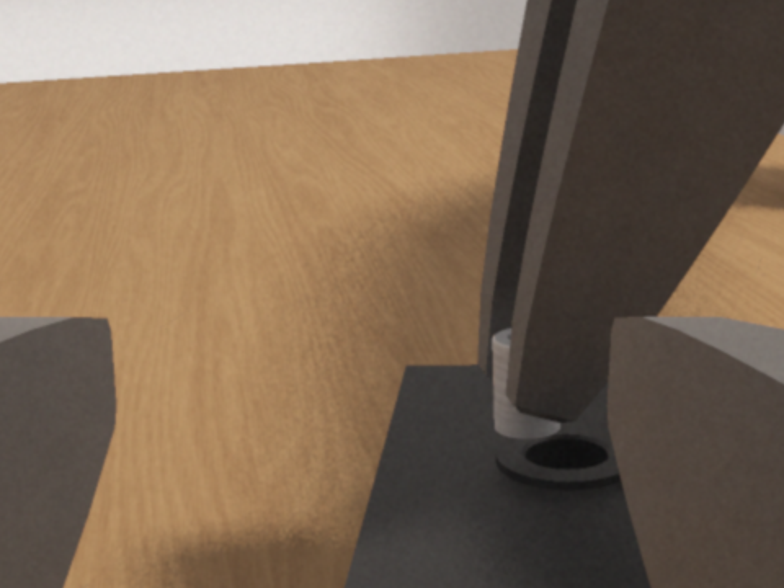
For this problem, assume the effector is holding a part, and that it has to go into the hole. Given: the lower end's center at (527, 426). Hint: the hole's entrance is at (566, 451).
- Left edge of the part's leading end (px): (494, 426)
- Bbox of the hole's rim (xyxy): [525, 435, 608, 468]
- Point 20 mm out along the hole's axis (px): (566, 334)
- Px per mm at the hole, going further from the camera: 2.5
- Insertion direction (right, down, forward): [0.05, 0.94, 0.34]
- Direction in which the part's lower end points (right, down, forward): [0.05, 0.94, 0.33]
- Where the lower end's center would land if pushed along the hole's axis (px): (527, 457)
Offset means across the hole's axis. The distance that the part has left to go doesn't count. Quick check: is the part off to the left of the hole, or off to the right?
It's off to the left.
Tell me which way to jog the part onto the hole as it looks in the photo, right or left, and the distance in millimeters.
Right, 6.3 millimeters
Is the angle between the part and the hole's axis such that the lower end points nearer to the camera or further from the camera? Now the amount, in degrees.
Nearer, 0.2°
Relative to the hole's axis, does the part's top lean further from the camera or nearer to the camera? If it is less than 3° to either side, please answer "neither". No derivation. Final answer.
neither
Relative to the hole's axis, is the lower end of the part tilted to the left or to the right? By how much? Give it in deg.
Right, 0.3°
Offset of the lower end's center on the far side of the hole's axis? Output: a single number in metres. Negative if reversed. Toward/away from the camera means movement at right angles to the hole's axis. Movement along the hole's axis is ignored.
-0.0027
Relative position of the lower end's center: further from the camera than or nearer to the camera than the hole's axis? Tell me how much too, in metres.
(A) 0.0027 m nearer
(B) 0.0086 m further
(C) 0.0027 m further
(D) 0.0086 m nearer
A
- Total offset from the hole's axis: 0.0068 m
